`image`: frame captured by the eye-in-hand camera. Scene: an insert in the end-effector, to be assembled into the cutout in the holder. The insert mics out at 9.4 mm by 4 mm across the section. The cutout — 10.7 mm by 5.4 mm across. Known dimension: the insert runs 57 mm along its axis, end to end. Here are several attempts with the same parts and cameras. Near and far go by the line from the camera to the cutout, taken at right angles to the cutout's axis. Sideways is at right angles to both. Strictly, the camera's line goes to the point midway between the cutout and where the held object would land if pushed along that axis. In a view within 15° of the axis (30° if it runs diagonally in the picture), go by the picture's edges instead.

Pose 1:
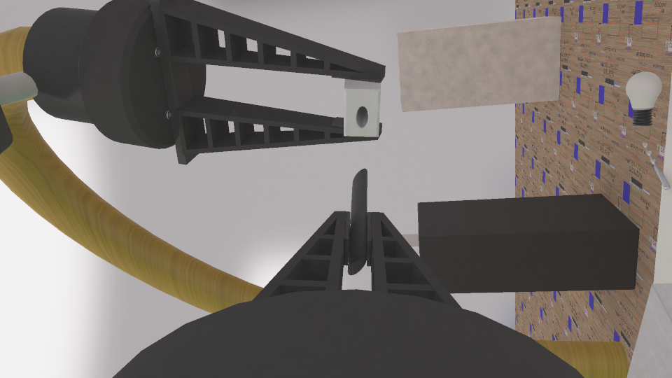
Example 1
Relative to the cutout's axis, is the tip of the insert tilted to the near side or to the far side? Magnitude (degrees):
far side, 3°
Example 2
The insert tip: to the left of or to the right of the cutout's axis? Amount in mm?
0 mm
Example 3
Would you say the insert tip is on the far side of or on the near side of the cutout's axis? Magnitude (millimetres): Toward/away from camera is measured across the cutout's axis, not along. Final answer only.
far side, 6 mm
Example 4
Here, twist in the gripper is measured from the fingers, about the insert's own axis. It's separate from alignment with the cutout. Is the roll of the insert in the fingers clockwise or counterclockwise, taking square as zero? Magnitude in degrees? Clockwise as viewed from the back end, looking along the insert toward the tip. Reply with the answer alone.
clockwise, 29°
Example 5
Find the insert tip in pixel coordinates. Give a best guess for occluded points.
[359, 177]
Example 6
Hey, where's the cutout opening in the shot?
[362, 117]
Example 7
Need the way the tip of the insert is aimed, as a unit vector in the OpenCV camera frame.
[0.05, -0.50, 0.87]
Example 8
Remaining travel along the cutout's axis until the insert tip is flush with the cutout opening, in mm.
44 mm

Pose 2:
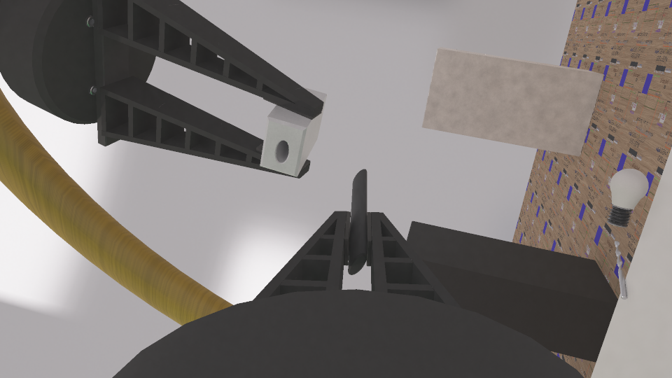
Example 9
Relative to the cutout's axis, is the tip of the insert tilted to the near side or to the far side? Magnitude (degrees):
far side, 6°
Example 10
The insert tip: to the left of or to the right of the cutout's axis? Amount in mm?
right, 33 mm
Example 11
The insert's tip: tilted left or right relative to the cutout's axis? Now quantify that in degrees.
left, 7°
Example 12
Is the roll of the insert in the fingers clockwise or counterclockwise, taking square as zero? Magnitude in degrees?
clockwise, 28°
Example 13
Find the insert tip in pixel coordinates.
[359, 177]
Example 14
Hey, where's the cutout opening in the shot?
[282, 152]
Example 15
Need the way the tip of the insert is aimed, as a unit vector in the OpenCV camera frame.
[0.05, -0.49, 0.87]
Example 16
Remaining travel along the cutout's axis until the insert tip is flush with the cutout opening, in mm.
6 mm

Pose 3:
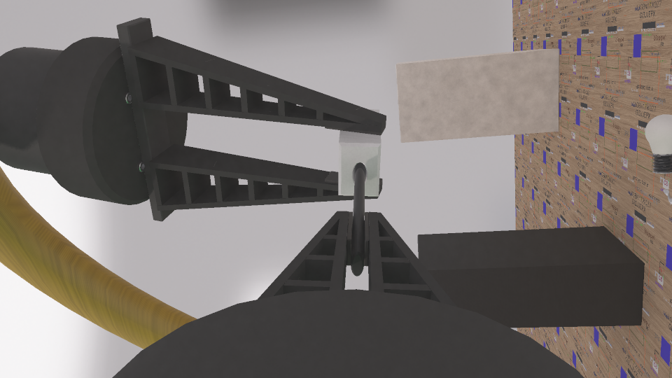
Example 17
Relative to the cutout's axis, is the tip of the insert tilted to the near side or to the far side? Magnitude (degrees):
0°
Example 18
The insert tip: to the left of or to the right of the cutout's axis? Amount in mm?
0 mm
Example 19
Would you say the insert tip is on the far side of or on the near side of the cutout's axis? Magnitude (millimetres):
0 mm
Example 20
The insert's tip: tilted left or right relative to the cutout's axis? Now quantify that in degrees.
0°
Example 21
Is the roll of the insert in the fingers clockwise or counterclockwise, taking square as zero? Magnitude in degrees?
0°
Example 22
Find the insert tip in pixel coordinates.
[359, 177]
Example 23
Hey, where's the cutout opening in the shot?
[359, 174]
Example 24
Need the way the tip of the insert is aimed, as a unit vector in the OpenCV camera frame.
[0.05, -0.49, 0.87]
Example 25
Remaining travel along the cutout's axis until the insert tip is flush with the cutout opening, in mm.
2 mm

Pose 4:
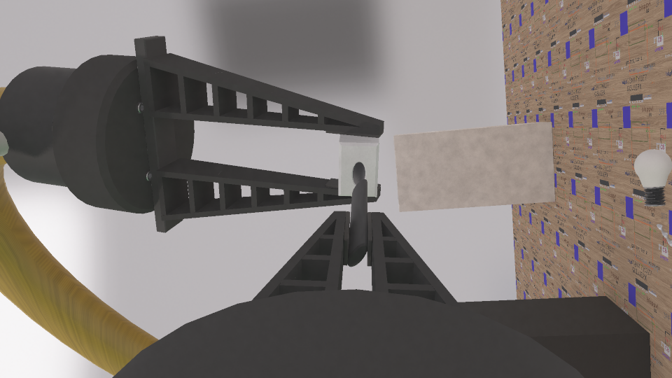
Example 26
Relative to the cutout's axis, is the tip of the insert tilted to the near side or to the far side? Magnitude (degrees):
0°
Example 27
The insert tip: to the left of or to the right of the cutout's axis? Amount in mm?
0 mm
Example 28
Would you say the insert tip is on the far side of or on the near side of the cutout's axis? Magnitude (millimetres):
far side, 2 mm
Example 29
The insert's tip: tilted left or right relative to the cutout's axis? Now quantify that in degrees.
0°
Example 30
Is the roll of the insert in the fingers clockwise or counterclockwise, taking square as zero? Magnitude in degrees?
clockwise, 32°
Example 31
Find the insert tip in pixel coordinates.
[359, 188]
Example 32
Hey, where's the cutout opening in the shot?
[359, 174]
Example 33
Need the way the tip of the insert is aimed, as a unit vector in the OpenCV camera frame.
[0.05, -0.36, 0.93]
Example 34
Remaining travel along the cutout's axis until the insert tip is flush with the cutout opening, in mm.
11 mm

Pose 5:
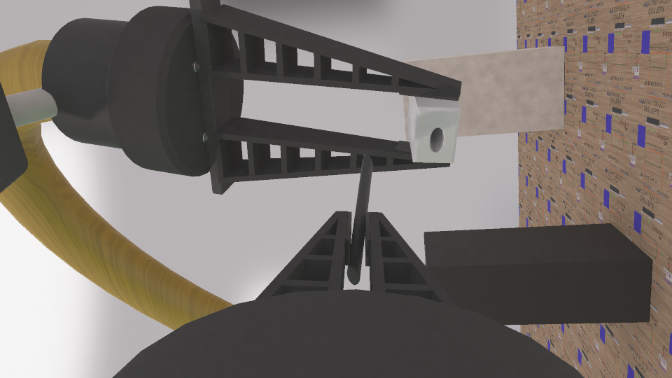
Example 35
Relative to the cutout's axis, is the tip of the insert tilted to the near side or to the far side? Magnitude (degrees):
near side, 11°
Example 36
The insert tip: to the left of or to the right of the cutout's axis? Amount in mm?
left, 28 mm
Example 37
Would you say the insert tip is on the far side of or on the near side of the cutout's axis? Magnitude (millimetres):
far side, 1 mm
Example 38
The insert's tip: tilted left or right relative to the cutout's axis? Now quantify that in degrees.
right, 6°
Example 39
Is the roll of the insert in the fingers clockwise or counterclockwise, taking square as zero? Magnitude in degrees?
counterclockwise, 6°
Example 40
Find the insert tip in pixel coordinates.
[367, 163]
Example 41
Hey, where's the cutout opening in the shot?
[436, 140]
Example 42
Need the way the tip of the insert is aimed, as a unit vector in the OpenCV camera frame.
[0.12, -0.65, 0.75]
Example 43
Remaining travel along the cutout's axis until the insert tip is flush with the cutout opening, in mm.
10 mm

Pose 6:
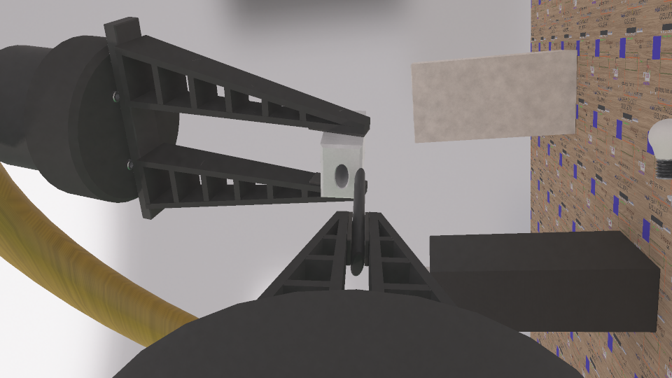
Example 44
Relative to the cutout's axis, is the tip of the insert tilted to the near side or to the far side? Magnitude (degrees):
0°
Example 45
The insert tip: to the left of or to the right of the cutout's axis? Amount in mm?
right, 7 mm
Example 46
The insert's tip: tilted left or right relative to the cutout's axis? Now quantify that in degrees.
left, 2°
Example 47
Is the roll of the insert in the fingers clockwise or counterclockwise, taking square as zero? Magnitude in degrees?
clockwise, 7°
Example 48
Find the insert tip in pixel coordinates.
[359, 177]
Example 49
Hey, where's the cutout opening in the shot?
[341, 176]
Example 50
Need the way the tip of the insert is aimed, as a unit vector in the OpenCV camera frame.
[0.05, -0.49, 0.87]
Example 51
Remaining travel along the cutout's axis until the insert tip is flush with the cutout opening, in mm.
0 mm
